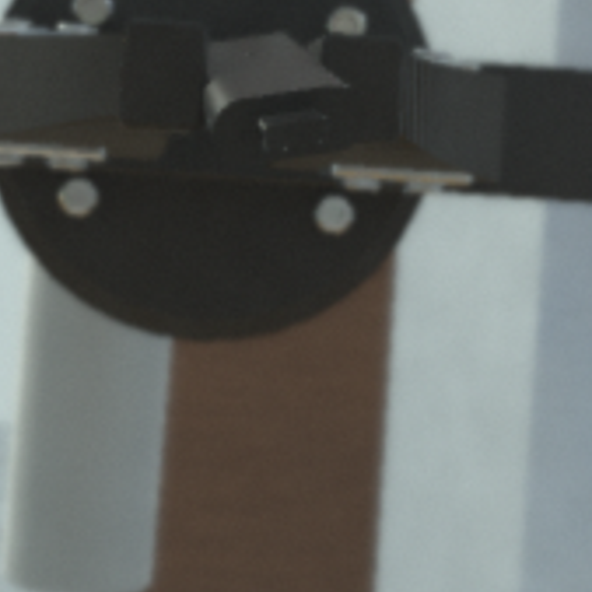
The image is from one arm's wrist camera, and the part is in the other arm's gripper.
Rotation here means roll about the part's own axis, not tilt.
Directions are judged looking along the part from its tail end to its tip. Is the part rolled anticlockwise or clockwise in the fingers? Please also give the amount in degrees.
clockwise, 12.6°
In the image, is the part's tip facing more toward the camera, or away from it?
toward
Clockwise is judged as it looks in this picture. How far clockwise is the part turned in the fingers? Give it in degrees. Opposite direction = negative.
-12.6
